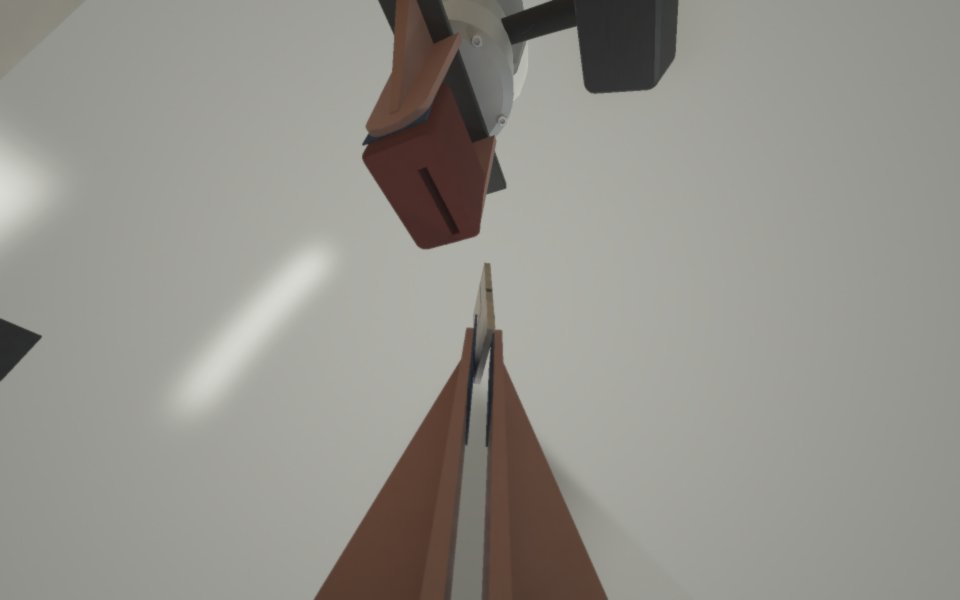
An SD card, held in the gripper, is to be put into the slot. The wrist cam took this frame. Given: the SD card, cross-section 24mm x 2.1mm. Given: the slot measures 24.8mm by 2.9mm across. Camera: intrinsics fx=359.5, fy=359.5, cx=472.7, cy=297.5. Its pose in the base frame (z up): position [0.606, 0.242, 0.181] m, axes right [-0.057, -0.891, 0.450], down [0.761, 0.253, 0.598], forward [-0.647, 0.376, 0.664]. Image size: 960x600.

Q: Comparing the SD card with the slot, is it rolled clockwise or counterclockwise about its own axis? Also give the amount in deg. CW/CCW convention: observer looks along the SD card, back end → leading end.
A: clockwise, 30 degrees
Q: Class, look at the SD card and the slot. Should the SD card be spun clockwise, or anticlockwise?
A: anticlockwise
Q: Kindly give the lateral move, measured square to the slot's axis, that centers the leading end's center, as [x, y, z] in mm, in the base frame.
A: [-0.9, -1.1, -32.7]
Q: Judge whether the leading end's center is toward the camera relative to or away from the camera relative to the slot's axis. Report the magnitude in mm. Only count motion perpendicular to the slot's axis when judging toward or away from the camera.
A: away, 27.8 mm
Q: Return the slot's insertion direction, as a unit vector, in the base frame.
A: [-1.00, 0.00, 0.03]
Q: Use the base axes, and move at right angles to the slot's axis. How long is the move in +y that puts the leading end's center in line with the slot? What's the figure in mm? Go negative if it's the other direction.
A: -1.1
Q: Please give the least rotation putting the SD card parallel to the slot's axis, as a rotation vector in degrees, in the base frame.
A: [0, -7, 8]
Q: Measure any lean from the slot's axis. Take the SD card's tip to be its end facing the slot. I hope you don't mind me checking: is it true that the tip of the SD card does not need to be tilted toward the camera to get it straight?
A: No
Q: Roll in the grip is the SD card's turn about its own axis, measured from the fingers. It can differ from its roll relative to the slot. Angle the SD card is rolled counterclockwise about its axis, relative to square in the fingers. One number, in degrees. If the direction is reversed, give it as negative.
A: -7
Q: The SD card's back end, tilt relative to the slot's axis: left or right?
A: right
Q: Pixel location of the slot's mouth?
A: x=440, y=203
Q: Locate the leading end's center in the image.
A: x=481, y=290
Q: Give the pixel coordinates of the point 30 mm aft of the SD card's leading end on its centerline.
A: x=483, y=353
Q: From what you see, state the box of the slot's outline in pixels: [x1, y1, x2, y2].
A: [417, 167, 459, 235]
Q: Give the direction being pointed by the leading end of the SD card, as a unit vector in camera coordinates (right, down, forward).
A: [-0.01, -0.63, 0.78]
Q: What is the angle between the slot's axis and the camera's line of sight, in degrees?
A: 35 degrees
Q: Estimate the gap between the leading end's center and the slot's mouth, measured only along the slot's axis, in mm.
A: 8.3 mm
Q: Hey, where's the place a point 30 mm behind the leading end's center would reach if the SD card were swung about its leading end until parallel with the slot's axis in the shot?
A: x=475, y=363
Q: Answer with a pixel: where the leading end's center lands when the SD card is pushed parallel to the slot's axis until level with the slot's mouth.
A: x=482, y=274
